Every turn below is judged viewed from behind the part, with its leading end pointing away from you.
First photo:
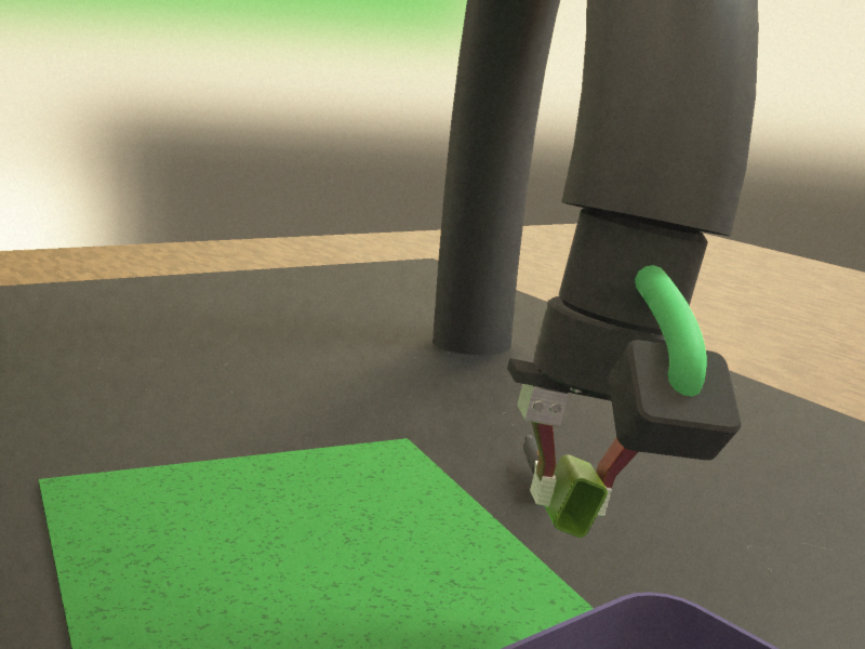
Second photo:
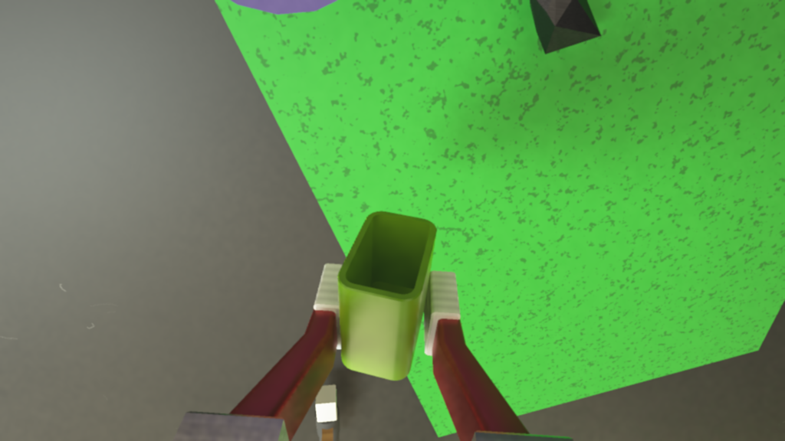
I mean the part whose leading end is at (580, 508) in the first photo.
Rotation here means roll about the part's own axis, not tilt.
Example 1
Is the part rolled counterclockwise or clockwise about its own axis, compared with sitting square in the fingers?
Counterclockwise
